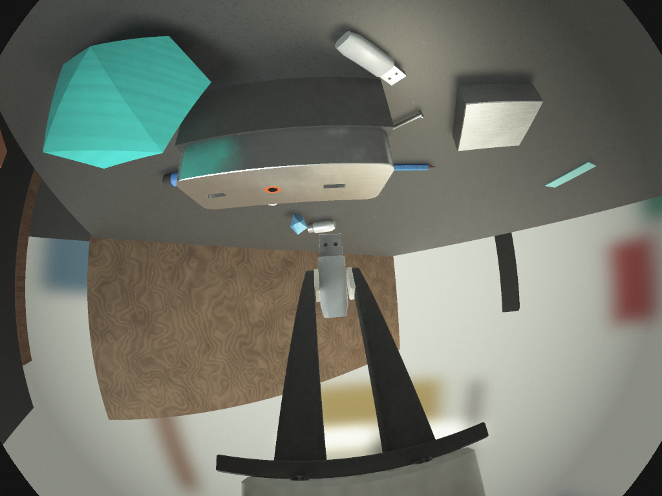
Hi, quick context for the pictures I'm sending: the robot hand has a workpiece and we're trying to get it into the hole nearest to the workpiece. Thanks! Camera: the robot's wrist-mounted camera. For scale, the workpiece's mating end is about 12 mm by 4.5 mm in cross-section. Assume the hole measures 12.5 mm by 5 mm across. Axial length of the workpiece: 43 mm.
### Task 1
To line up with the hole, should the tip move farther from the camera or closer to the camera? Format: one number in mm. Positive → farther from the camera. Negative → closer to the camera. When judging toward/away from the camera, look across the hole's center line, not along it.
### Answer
-1.4
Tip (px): (329, 234)
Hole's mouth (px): (334, 186)
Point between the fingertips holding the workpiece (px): (332, 274)
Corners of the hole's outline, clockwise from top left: (323, 184), (346, 183), (345, 187), (323, 188)
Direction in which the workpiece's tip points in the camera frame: [-0.06, -0.98, 0.17]
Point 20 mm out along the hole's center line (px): (337, 219)
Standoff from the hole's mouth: 27.7 mm
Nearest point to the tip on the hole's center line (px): (338, 233)
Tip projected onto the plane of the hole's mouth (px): (326, 187)
